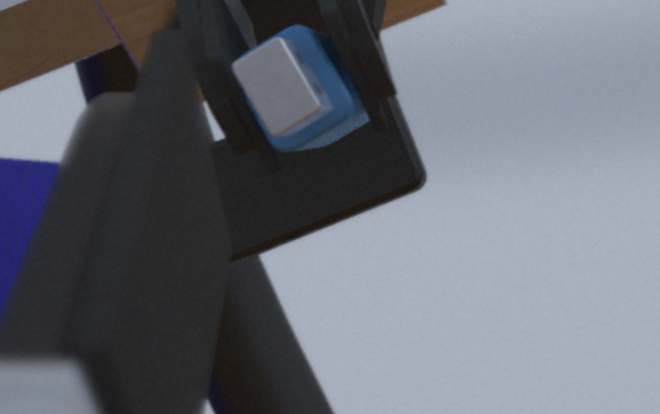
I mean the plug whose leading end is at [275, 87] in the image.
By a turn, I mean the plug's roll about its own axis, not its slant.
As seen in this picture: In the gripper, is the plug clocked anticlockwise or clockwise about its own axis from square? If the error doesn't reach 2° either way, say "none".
Anticlockwise
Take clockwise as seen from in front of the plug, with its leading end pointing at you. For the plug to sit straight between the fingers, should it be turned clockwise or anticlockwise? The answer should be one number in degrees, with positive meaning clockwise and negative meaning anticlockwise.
9
